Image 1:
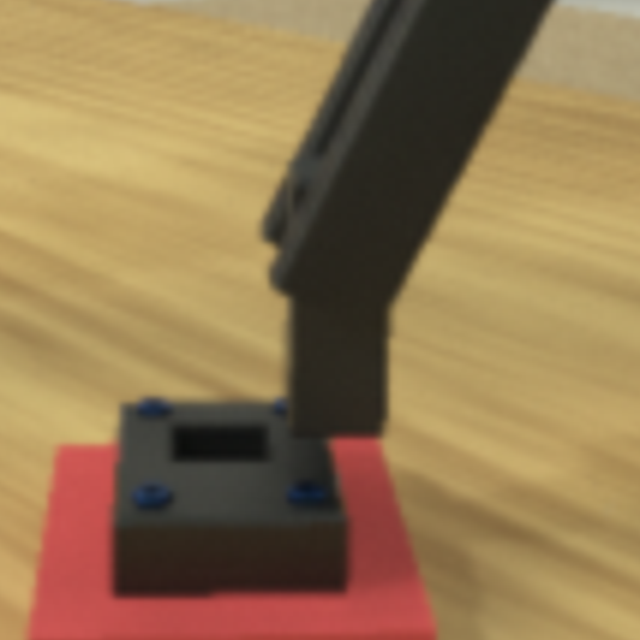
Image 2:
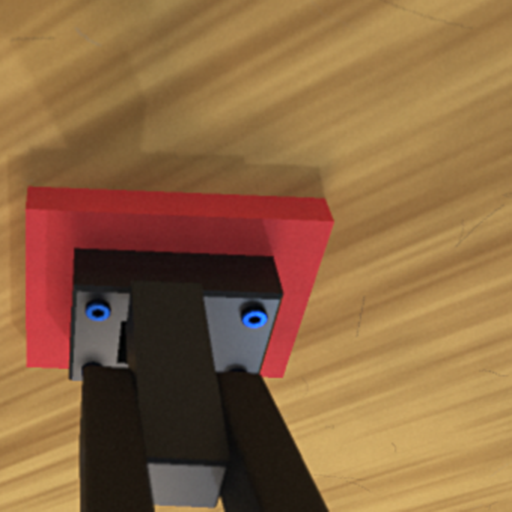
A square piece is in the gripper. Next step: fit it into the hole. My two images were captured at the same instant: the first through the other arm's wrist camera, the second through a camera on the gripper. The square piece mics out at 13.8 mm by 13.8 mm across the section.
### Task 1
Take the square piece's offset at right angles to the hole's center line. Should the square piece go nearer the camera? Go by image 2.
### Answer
No

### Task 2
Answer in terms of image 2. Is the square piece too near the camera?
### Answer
Yes

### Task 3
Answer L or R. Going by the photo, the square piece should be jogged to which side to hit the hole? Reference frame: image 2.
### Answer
L

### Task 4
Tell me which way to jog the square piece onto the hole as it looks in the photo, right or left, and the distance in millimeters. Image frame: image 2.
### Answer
Left, 2.9 millimeters
